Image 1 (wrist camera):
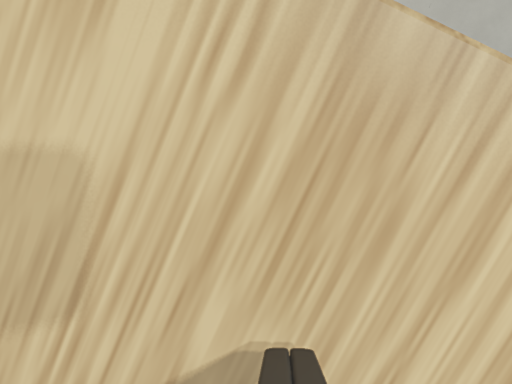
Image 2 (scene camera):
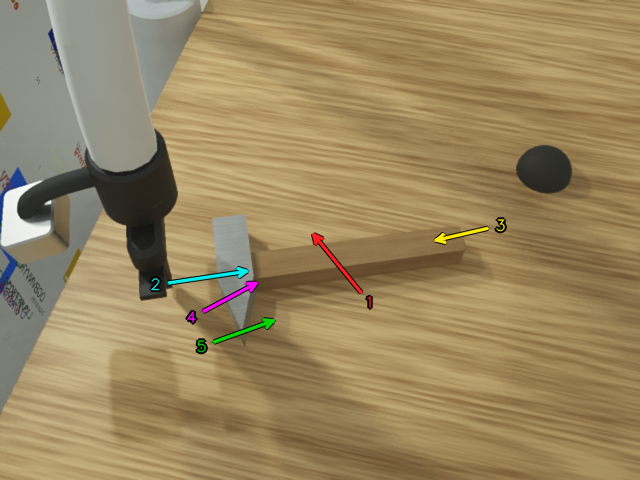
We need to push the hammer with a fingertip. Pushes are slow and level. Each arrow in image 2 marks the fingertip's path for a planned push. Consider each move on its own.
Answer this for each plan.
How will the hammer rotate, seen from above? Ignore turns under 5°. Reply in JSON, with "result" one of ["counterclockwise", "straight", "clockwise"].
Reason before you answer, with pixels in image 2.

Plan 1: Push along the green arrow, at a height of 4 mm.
Center of mass: [247, 267]
Path: [214, 341] to [272, 320]
Looking along the push, its line passes 50 mm right of the center of mass.
Pushing on the right turns it counterclockwise.
Answer: {"result": "counterclockwise"}

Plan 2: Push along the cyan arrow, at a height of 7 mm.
Center of mass: [247, 267]
Path: [169, 282] to [246, 271]
Looking along the push, its line passes 1 mm left of the center of mass.
That leaves almost no lever to turn it.
Answer: {"result": "straight"}
